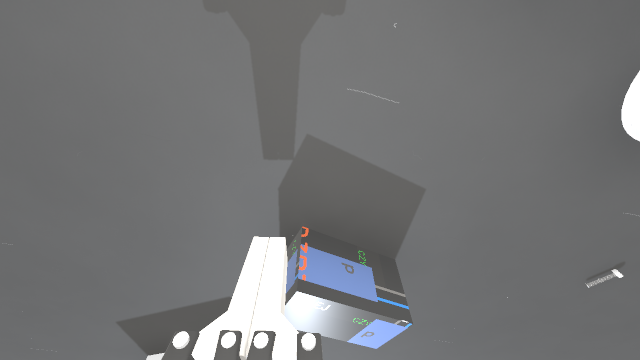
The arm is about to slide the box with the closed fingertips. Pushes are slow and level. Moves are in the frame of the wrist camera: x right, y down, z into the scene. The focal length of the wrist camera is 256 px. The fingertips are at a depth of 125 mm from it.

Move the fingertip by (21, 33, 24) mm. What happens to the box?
It slides, and turns counterclockwise by about 15° (seen from above).

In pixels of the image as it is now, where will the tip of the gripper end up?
(315, 295)

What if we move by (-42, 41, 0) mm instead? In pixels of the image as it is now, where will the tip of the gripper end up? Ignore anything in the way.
(184, 332)

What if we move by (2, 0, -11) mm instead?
(270, 256)

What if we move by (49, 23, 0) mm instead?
(371, 297)

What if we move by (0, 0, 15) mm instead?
(276, 242)

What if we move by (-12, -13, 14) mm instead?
(253, 218)

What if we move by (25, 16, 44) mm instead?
(321, 256)

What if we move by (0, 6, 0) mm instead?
(271, 260)
